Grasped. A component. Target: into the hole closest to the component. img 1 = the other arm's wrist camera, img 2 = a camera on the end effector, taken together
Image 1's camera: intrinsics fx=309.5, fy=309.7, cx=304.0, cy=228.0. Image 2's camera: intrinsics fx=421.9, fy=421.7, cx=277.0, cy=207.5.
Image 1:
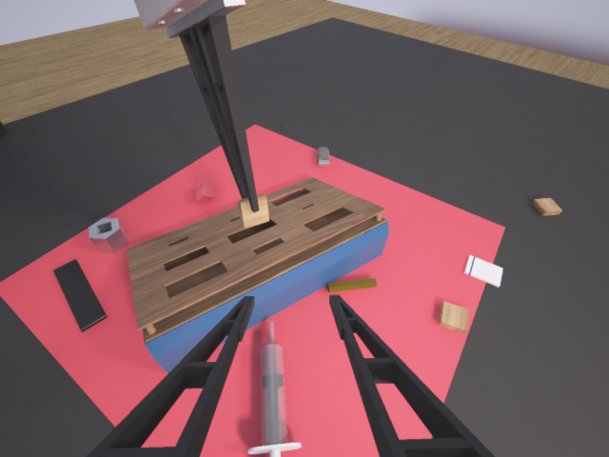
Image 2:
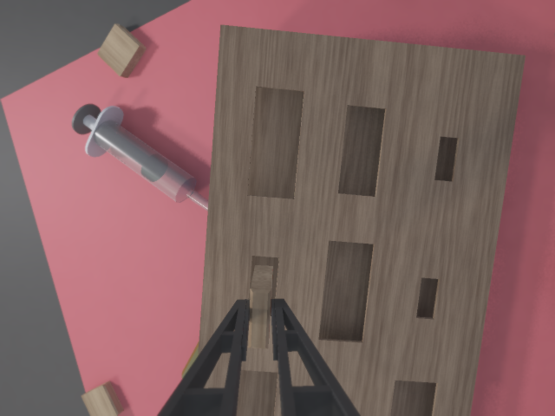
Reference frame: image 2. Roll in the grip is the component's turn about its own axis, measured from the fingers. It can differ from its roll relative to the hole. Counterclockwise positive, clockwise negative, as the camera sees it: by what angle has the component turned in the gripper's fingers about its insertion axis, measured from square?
-3°
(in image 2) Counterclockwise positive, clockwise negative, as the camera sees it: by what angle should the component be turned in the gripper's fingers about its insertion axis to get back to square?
3°
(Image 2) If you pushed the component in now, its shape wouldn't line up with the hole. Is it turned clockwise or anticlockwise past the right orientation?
It's turned anticlockwise past it.
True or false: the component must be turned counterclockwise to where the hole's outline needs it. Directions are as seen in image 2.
False
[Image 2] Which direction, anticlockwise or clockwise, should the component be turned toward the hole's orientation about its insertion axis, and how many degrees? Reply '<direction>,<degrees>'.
clockwise,2
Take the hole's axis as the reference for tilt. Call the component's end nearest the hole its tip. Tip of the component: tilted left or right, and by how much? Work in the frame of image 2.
Right by 3°
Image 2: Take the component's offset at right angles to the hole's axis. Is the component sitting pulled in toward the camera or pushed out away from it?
Pulled in toward the camera, 6 mm.
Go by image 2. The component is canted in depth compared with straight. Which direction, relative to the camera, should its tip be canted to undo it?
Away from the camera
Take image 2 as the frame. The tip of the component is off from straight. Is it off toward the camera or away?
toward
